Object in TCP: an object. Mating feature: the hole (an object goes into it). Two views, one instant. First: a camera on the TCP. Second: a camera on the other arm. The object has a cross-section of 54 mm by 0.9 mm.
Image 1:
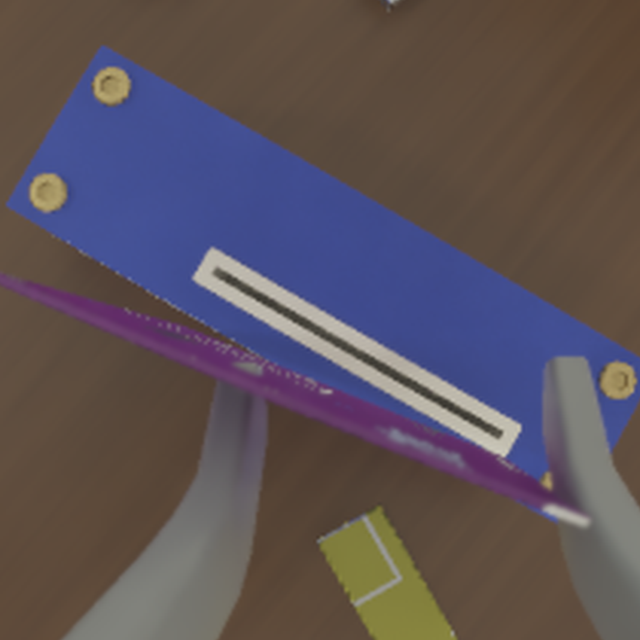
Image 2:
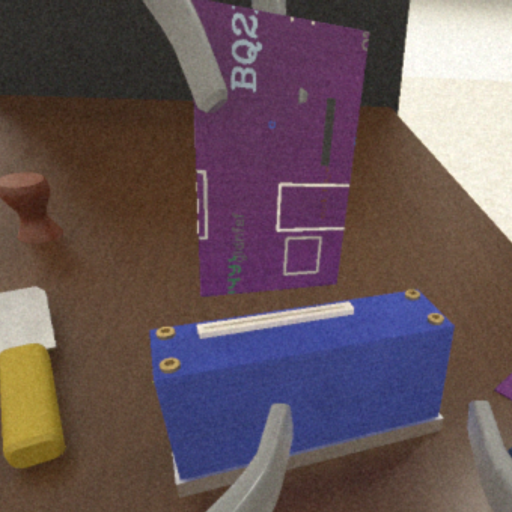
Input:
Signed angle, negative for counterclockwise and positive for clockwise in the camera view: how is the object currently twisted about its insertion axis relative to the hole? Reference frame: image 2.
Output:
-7.8°

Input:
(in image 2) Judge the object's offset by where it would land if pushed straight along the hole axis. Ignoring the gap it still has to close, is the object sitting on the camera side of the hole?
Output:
No

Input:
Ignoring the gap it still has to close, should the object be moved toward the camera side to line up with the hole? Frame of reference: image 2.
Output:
Yes

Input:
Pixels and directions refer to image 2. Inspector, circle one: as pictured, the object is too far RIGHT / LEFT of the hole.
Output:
Left

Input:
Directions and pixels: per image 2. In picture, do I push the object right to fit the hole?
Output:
Yes

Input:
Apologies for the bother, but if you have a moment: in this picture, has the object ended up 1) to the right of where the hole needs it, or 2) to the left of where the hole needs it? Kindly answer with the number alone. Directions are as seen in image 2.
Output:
2

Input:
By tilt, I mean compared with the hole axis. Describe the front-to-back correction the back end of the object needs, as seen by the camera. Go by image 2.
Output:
Leaning toward the camera

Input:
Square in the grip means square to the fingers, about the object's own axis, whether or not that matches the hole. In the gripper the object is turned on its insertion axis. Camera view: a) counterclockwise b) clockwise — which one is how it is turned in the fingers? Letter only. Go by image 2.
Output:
b

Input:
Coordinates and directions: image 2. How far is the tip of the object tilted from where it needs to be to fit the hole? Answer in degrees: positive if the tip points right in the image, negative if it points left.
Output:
-6.5°
